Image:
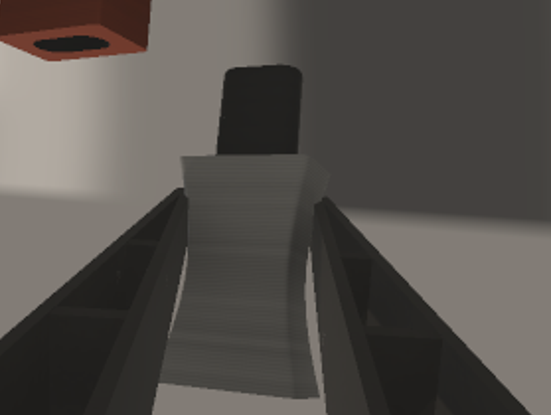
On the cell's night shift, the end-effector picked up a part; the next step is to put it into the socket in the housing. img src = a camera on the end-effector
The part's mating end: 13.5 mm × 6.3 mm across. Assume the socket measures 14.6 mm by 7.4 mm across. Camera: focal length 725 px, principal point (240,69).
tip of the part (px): (263,72)
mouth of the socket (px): (71,44)
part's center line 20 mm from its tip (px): (253,192)
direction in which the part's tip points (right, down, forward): [0.09, -0.93, 0.37]
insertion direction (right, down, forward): [0.05, -0.96, 0.28]
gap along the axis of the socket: 4.6 mm
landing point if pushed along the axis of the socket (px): (264,46)
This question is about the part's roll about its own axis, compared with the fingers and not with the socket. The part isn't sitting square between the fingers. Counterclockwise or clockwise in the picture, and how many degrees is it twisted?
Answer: Counterclockwise, 21.9°
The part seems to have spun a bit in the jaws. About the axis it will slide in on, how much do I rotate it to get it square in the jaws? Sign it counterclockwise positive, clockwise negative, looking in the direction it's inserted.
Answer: -21.9°
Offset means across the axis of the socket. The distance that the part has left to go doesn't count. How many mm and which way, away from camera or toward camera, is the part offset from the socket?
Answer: 7.7 mm toward the camera.
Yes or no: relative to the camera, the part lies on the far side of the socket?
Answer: No
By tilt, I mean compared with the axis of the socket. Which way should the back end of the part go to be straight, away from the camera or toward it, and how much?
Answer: Away from the camera, 5.1 degrees.
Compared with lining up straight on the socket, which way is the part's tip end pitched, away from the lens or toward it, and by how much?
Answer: Away from the lens, 5.1°
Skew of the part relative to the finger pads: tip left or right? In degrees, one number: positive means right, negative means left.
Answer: 1.8
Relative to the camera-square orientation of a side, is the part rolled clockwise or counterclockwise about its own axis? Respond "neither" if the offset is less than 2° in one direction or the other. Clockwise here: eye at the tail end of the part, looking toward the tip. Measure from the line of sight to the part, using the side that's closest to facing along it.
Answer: counterclockwise
